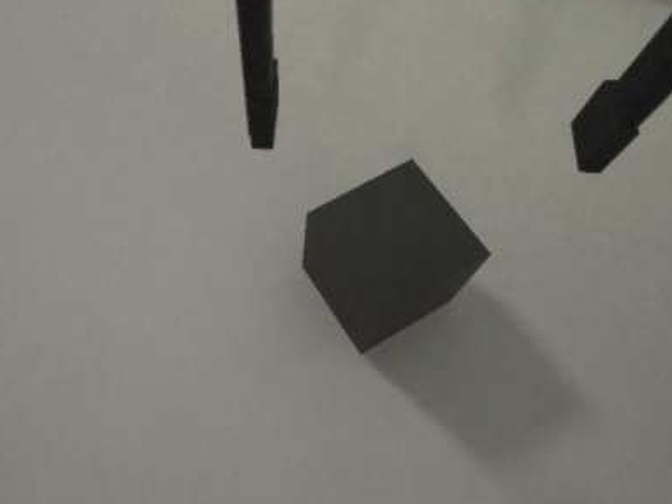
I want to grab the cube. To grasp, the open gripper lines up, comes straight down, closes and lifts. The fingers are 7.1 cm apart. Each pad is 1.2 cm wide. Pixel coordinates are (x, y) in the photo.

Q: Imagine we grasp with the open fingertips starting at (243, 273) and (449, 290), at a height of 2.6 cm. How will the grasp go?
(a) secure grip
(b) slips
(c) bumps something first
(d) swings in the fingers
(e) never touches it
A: c
